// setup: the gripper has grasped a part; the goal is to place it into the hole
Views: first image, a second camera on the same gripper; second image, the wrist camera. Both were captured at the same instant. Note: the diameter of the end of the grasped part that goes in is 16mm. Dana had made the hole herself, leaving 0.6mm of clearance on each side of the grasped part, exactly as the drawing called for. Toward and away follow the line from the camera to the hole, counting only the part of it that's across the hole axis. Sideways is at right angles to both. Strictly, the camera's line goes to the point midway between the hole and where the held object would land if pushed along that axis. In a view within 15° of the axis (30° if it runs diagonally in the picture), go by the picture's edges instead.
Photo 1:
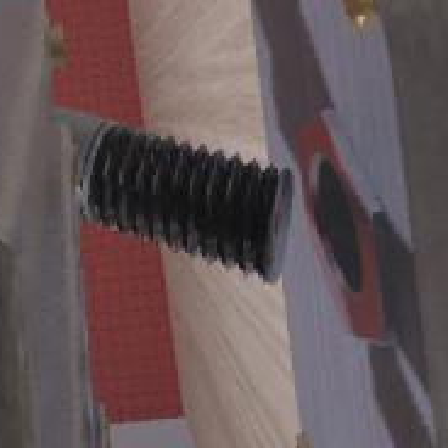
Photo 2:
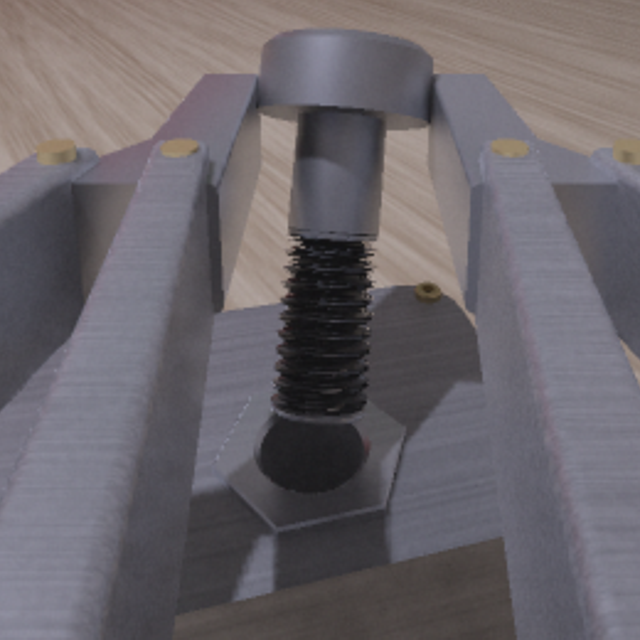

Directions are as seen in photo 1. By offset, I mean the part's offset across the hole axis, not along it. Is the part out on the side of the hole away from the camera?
No
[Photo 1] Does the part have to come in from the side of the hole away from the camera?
No
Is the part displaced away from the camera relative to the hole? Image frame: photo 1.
No
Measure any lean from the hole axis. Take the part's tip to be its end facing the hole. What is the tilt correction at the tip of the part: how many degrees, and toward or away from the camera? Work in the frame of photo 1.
19° away from the camera
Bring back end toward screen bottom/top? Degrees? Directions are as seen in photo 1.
Toward screen bottom, 22°
